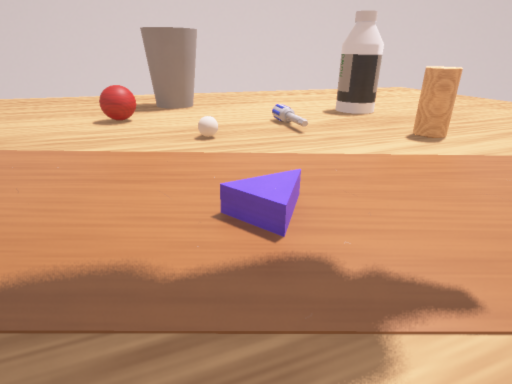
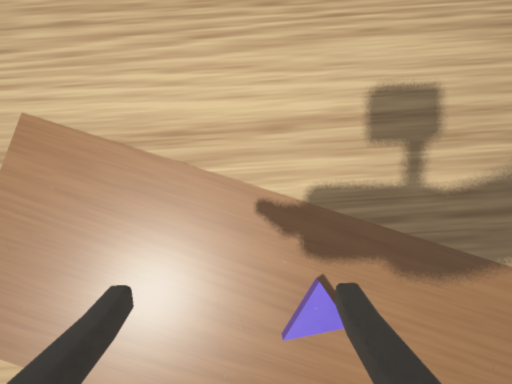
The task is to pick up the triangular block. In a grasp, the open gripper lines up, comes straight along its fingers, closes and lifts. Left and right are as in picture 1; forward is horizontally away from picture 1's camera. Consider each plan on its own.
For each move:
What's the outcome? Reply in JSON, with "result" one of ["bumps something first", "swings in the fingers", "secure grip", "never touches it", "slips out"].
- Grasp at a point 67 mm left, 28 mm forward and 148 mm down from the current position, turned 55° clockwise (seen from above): {"result": "secure grip"}
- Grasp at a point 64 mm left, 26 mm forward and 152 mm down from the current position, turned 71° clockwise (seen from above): {"result": "secure grip"}
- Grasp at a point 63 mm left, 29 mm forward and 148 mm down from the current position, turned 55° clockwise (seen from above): {"result": "secure grip"}
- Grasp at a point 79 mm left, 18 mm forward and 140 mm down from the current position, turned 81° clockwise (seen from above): {"result": "never touches it"}
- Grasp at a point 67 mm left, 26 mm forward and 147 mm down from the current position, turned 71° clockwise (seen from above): {"result": "secure grip"}
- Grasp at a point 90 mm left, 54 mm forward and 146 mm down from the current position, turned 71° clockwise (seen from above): {"result": "bumps something first"}
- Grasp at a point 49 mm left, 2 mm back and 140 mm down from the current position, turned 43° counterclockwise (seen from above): {"result": "never touches it"}
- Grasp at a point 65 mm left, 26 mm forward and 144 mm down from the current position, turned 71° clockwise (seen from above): {"result": "slips out"}
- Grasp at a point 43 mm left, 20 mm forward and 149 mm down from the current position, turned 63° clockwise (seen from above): {"result": "secure grip"}
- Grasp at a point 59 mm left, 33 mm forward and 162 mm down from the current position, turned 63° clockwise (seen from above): {"result": "bumps something first"}
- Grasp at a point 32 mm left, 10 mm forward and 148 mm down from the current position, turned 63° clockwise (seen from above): {"result": "bumps something first"}
